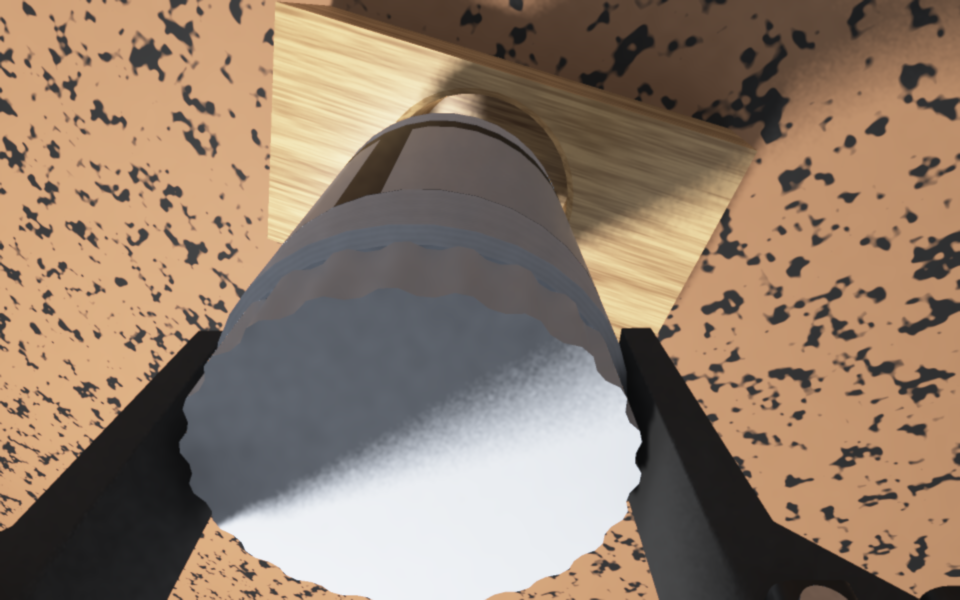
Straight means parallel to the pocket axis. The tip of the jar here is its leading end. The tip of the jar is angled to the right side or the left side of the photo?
It is angled to the left side.

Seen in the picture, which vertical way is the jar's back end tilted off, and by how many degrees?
Down, 2°

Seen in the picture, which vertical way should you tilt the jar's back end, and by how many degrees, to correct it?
Up, 2°

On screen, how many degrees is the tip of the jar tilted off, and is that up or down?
2°, up
